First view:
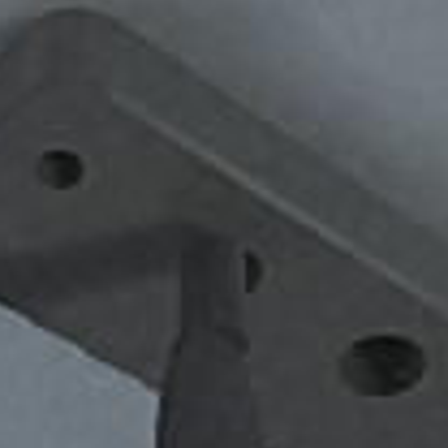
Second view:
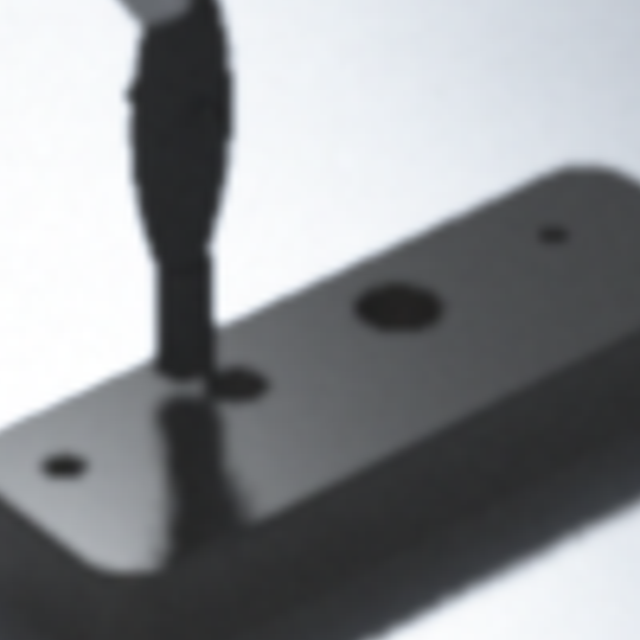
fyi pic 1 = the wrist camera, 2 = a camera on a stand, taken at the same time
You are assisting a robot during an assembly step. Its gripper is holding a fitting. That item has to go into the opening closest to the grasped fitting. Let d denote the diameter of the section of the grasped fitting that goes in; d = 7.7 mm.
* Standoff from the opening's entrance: 3 mm
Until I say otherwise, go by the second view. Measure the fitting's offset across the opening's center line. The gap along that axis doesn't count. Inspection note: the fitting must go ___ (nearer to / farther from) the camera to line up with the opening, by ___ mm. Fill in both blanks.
Farther from, 1 mm
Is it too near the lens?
Yes
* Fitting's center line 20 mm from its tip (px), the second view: (182, 216)
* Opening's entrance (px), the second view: (236, 385)
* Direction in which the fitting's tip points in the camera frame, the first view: [0.00, -0.73, 0.68]
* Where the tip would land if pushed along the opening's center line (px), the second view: (184, 390)
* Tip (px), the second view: (183, 365)
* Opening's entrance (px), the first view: (229, 273)
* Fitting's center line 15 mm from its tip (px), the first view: (213, 349)
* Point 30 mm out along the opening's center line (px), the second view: (236, 161)
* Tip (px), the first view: (211, 257)
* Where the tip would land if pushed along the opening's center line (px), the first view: (211, 237)
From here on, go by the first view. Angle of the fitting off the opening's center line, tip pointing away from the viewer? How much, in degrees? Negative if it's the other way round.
0.0
